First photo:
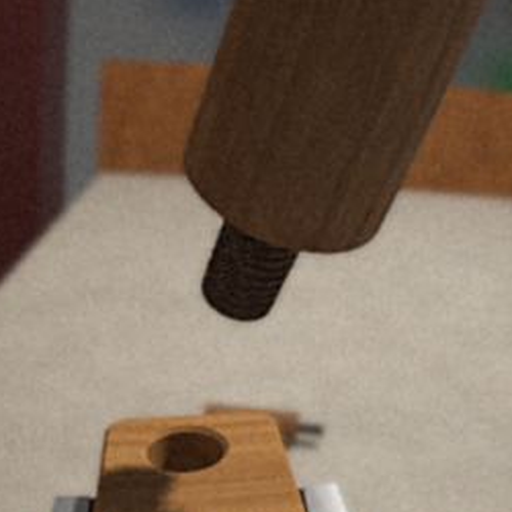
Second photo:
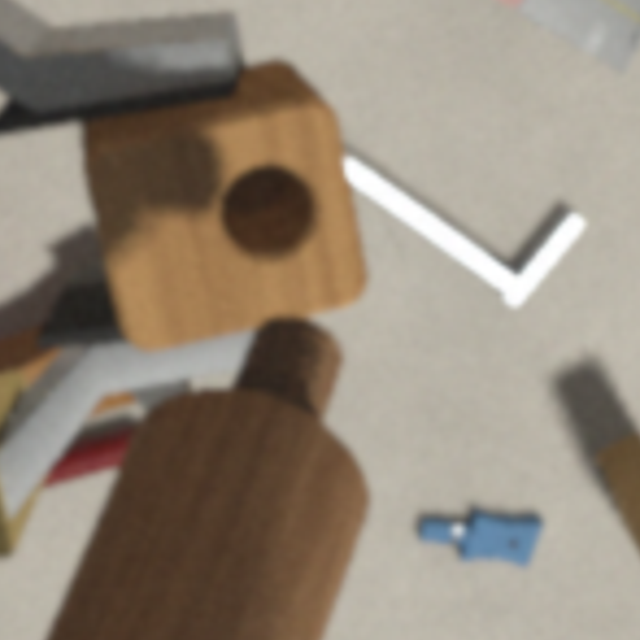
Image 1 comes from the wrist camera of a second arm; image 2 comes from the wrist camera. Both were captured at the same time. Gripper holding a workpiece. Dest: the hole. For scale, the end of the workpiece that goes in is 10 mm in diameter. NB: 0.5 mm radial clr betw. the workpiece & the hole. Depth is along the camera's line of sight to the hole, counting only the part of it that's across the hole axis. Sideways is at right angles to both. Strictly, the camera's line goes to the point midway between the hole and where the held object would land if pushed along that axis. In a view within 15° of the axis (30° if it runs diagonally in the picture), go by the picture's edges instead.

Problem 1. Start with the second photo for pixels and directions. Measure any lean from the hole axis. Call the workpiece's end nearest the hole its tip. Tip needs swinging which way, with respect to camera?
Away from the camera.
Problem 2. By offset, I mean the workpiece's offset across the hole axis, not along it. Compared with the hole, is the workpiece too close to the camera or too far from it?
Too far
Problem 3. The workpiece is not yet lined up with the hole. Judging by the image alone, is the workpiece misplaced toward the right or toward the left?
Toward the left
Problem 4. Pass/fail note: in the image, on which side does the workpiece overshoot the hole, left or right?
Left
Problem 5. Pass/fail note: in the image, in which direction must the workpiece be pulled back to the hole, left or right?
Right
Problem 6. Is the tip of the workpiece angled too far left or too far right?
Too far right
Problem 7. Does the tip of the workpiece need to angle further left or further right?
Further left
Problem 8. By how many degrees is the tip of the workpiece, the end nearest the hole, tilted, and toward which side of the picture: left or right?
29° to the right
